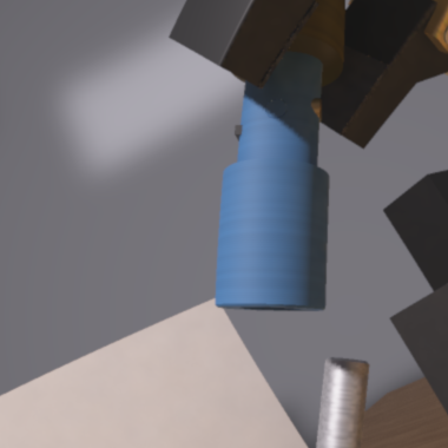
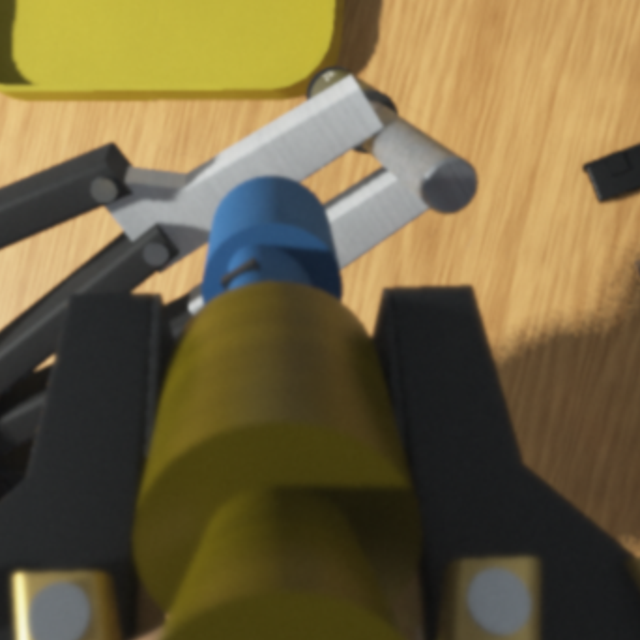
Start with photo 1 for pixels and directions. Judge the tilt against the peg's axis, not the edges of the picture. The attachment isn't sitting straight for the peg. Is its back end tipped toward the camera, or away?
Toward
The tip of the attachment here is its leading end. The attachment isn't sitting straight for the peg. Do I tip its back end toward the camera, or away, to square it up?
Away
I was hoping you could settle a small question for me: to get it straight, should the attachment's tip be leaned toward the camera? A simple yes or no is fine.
Yes
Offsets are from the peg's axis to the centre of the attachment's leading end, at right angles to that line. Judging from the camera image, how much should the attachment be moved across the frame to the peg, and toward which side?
14.6 mm toward the right
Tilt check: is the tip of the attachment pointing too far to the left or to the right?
right
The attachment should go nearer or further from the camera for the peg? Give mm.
Further, 25.1 mm.
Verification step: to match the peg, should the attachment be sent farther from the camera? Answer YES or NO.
YES
